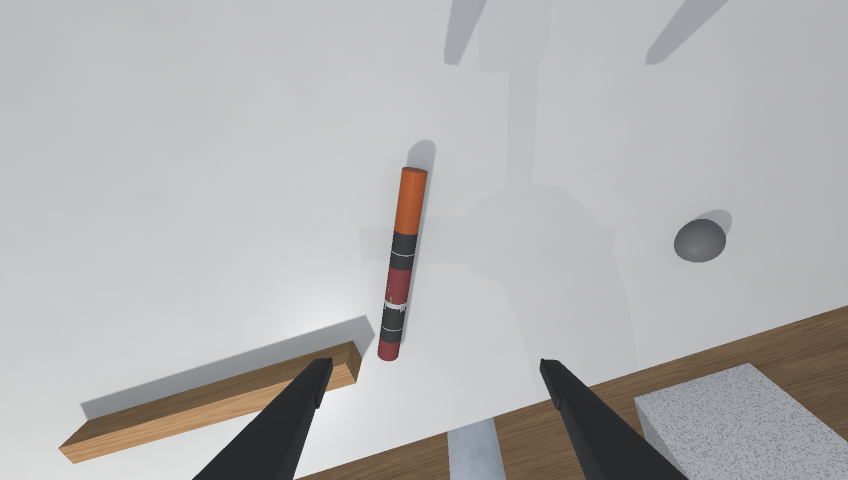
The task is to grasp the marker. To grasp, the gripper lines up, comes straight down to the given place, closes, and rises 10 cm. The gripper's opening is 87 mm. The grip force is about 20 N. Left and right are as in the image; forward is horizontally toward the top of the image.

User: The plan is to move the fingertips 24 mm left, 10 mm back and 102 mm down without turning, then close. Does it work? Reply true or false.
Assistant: true

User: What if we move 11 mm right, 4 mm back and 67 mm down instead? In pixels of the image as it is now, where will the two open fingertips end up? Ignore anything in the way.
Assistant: (379, 293) and (525, 294)

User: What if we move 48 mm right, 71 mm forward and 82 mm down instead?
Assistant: (441, 162) and (597, 163)

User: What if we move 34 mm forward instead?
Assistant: (325, 290) and (549, 291)

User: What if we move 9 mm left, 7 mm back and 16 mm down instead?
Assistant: (323, 352) and (508, 353)
